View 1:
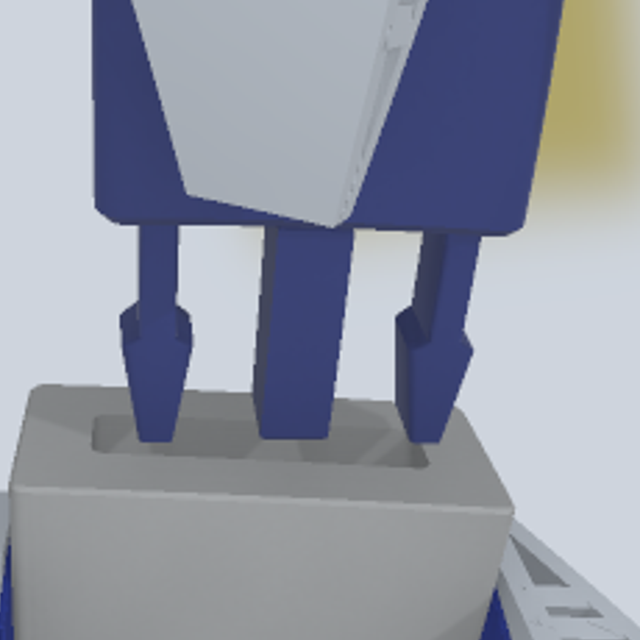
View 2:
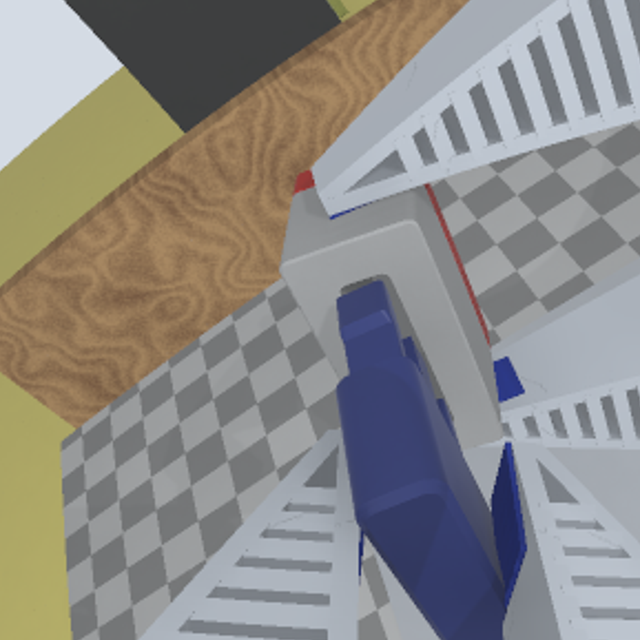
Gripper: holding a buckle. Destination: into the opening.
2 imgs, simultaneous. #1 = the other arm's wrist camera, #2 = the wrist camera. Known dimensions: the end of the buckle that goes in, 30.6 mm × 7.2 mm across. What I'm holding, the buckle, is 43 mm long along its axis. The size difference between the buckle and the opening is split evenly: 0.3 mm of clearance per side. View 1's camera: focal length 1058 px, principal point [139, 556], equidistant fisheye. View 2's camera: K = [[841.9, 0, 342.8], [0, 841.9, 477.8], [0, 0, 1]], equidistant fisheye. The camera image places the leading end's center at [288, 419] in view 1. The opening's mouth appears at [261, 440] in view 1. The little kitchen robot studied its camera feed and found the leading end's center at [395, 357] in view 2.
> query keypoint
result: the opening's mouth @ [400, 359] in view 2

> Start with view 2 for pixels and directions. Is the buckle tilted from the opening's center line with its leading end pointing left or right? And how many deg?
left, 8 degrees
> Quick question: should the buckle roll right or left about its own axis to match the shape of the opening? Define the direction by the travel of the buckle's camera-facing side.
right
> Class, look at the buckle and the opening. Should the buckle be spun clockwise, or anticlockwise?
clockwise
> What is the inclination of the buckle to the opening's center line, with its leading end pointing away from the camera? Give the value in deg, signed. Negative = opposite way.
1
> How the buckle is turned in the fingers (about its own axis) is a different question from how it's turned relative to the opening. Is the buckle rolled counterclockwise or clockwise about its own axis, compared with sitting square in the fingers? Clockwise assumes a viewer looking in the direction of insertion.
counterclockwise
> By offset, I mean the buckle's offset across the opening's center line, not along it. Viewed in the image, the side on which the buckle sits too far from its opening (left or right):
Left
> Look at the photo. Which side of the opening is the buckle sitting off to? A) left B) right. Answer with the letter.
A
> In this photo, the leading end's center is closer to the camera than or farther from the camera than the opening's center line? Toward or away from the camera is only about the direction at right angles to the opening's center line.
closer
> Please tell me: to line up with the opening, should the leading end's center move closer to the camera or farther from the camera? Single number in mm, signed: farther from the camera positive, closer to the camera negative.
2.2
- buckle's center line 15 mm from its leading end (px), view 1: [303, 273]
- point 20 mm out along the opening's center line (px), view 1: [283, 231]
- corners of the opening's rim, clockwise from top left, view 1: [94, 413], [414, 430], [432, 469], [90, 452]
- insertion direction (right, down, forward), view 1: [-0.04, 0.83, 0.56]
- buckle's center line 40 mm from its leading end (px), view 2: [447, 567]
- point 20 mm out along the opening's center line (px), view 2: [403, 451]
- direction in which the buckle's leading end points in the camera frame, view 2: [-0.10, -0.70, 0.70]
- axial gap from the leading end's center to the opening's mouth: 2.2 mm
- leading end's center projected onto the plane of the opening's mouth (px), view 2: [395, 348]
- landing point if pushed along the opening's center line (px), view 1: [285, 441]
